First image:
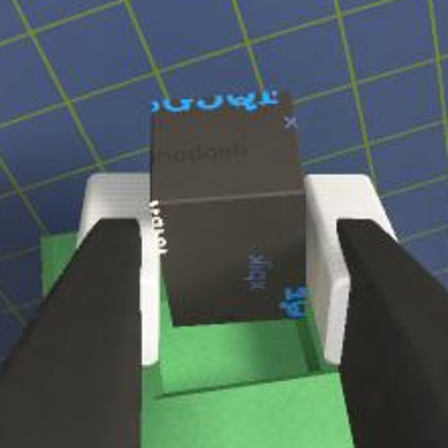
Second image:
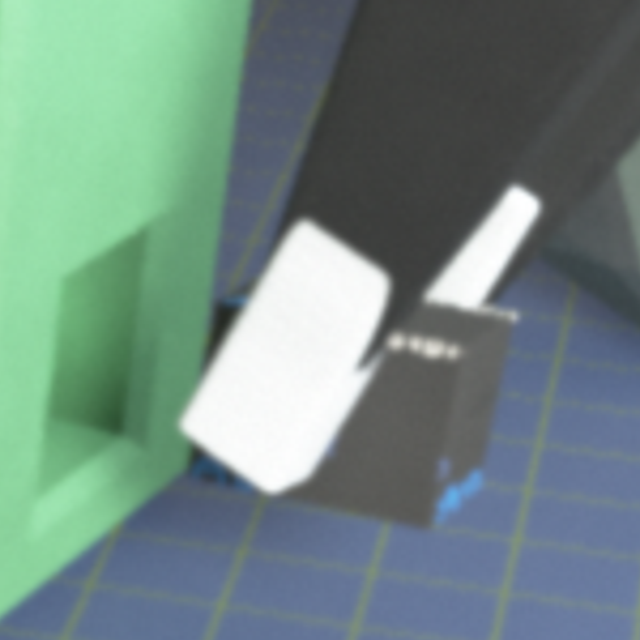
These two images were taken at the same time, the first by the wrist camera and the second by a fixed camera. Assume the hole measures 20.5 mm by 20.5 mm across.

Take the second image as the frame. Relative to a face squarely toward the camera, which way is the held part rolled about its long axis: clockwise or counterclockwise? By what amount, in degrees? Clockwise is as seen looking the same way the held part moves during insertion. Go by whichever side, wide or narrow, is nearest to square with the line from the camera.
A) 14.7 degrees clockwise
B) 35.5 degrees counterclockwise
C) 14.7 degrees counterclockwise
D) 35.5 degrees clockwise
C

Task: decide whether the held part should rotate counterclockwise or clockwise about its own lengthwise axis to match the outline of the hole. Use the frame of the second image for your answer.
counterclockwise

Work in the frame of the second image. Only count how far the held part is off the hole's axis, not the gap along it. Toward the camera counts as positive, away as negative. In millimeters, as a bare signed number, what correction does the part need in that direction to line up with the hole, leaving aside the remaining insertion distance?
-1.2

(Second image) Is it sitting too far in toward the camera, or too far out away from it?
Too far in toward the camera

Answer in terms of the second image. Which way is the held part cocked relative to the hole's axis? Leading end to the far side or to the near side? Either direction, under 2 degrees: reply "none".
near side

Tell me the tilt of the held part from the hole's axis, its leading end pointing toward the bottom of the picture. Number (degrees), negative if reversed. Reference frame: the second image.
1.9

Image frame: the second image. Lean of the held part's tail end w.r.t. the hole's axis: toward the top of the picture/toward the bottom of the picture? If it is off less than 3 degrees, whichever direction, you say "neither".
neither
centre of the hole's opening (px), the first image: [230, 310]
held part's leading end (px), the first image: [235, 271]
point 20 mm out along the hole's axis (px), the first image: [231, 208]
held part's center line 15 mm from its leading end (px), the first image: [228, 187]
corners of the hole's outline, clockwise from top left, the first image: [144, 262], [288, 242], [322, 362], [163, 385]
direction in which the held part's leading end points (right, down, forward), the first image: [0.11, 0.63, 0.77]
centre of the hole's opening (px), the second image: [104, 371]
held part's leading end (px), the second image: [228, 370]
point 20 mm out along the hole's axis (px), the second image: [313, 423]
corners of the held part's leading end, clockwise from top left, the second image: [214, 299], [272, 267], [241, 437], [184, 476]
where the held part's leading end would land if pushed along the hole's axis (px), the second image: [107, 341]
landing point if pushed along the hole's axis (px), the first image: [234, 327]

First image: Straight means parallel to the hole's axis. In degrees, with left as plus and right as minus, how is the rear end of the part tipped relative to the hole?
+3.7°
